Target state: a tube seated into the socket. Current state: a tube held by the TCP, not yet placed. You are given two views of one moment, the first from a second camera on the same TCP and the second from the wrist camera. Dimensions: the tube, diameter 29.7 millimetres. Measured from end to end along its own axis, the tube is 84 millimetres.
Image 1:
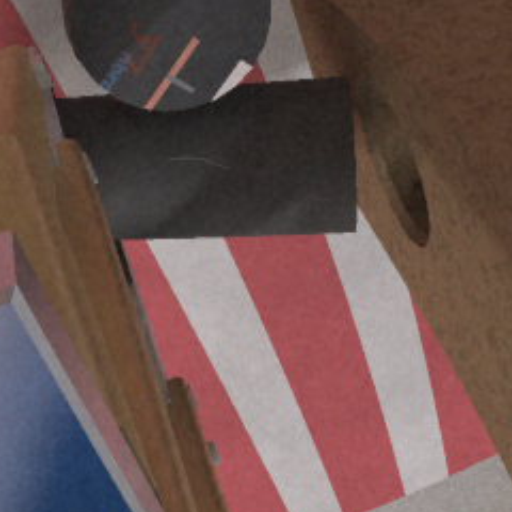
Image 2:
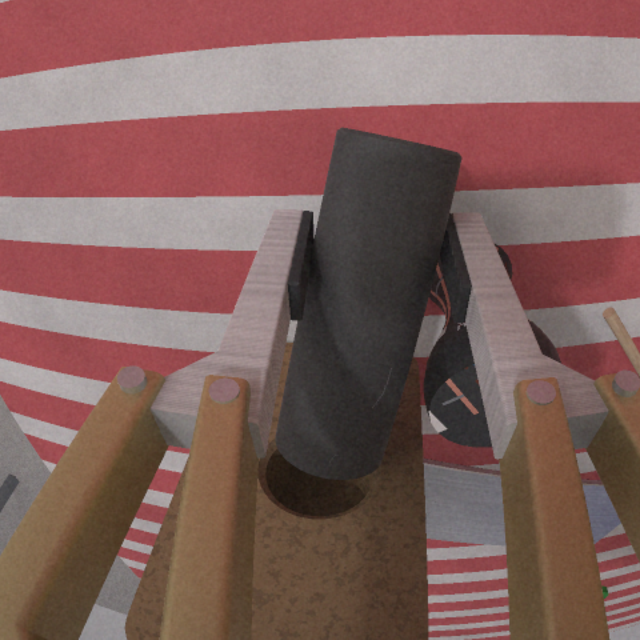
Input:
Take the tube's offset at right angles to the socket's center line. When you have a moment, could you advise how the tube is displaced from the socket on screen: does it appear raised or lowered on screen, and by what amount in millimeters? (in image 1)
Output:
Raised, 4 mm
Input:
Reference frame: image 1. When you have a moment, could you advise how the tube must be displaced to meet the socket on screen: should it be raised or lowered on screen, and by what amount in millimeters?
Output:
Lowered, 4 mm
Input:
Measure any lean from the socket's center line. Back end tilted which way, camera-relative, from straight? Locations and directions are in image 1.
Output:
Away from the camera.
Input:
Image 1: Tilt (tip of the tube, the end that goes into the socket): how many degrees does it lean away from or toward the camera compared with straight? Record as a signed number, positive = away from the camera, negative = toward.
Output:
-8°
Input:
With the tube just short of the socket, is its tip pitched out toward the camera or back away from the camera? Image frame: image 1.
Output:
Out toward the camera
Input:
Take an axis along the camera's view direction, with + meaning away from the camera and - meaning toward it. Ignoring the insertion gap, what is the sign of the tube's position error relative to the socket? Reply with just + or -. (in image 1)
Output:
+
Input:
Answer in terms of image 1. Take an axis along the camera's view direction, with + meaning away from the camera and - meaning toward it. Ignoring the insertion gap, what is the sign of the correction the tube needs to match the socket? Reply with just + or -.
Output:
-
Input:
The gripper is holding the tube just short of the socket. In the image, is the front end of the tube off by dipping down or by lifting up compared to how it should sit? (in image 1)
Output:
down
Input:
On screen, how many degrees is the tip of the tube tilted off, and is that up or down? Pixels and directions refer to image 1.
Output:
18°, down
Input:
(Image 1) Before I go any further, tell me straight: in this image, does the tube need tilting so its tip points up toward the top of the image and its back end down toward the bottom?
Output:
Yes
